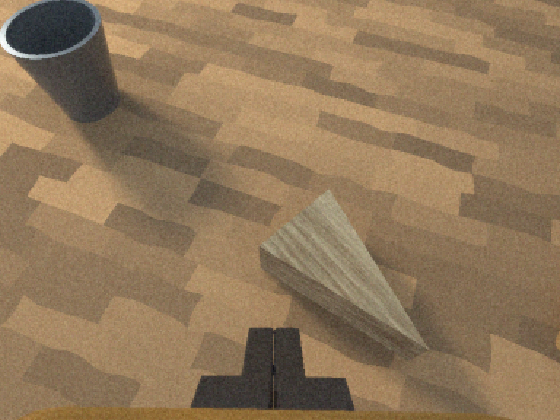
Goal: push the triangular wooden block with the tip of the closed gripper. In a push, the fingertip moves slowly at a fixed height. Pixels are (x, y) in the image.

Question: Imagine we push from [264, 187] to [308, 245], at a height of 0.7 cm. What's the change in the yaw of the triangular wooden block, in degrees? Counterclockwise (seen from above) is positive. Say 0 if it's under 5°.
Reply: 0
